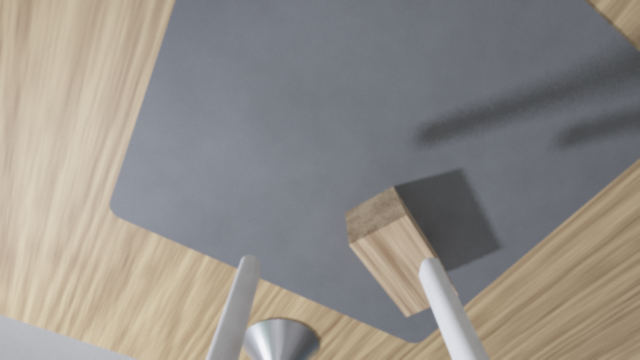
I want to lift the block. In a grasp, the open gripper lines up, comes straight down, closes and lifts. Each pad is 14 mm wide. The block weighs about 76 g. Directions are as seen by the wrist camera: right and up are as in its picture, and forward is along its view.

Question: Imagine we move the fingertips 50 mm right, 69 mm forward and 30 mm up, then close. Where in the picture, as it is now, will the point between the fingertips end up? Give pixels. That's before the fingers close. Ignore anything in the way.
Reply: [403, 194]

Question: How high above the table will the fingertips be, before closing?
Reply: 8 mm

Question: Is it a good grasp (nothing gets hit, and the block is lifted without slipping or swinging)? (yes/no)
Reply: no
